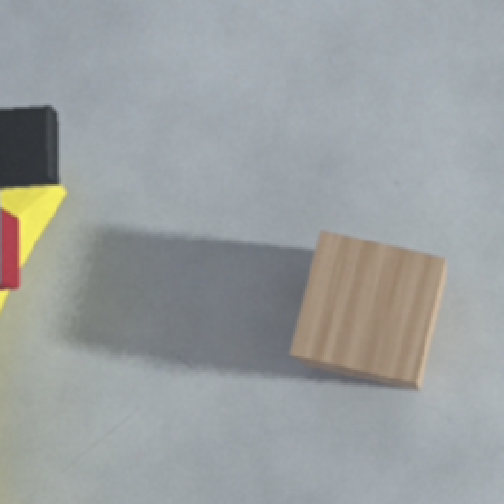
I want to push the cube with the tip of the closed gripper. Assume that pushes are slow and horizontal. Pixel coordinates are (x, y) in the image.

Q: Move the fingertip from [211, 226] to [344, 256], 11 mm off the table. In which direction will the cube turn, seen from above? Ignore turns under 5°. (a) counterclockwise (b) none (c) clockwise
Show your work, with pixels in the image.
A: In the image, it goes mostly right.
The center of mass is at [371, 313].
The push's line passes above the center of mass.
Pushing right, above the center of mass, turns it clockwise.
Answer: c
